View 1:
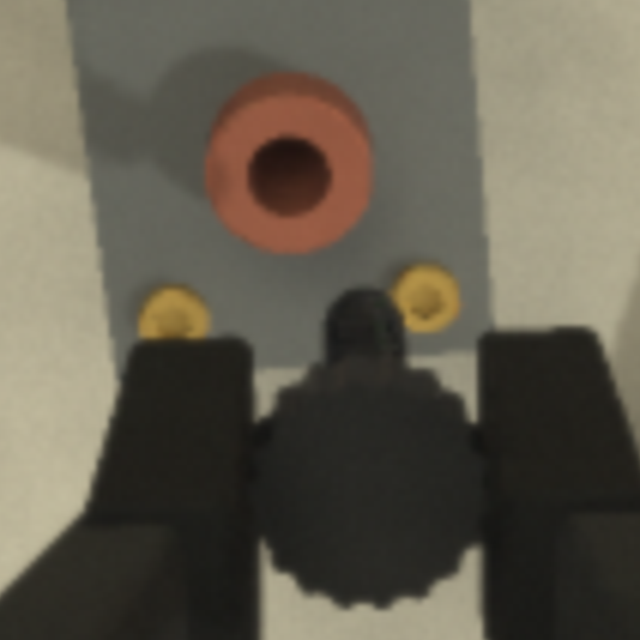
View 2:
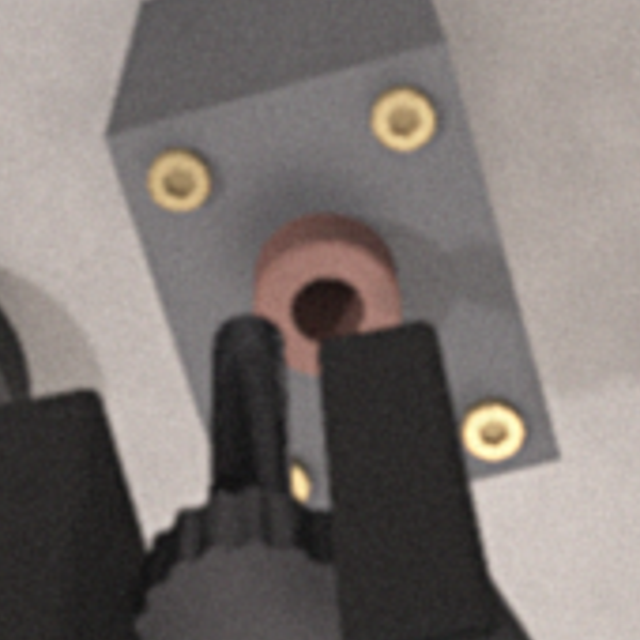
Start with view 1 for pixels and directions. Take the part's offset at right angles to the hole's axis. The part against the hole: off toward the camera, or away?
away

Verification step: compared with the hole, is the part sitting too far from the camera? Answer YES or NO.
YES

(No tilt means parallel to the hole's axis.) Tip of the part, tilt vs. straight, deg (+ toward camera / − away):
-5°

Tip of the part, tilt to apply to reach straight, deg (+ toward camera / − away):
5°

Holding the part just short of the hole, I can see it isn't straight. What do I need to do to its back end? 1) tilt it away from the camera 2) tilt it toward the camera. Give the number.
1

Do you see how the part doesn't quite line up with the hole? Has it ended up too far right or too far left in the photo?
It's ended up too far right.
